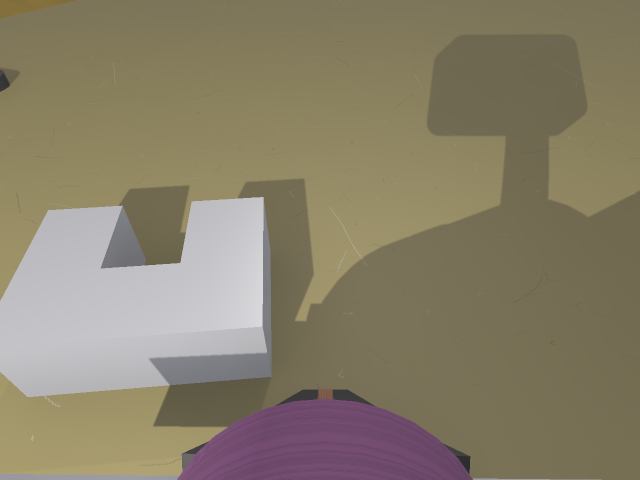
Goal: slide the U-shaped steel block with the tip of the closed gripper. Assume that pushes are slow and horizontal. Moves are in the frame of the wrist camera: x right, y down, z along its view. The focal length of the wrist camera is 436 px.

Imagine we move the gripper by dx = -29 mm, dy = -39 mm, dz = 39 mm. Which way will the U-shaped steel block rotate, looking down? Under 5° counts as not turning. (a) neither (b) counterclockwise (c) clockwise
b

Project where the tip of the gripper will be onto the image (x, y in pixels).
[254, 270]

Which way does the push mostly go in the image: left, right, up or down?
up

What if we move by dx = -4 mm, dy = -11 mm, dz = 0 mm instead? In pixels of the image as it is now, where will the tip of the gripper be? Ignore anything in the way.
[314, 364]
